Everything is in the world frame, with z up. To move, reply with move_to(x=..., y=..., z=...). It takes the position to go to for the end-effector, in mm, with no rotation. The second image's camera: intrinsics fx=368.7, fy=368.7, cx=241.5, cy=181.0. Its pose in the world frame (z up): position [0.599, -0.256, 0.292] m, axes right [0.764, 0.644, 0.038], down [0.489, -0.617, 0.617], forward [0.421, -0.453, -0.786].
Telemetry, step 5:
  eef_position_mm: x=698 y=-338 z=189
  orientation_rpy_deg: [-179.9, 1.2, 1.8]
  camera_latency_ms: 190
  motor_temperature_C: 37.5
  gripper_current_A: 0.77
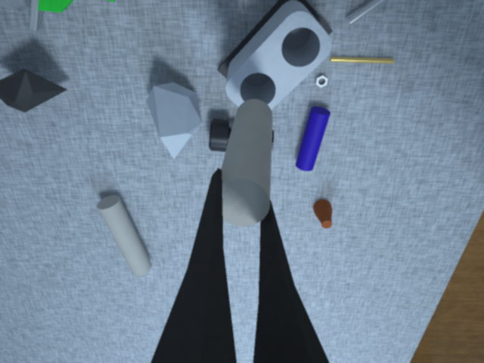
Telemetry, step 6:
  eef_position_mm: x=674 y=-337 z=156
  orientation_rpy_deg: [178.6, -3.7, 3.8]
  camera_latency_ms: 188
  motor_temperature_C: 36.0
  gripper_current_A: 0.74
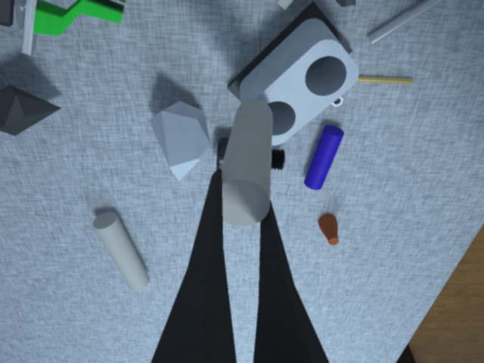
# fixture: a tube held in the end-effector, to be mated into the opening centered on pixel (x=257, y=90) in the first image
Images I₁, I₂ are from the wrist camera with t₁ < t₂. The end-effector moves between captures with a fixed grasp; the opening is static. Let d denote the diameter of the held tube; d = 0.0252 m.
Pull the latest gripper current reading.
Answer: 0.74 A
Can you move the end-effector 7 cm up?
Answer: move_to(x=674, y=-337, z=226)
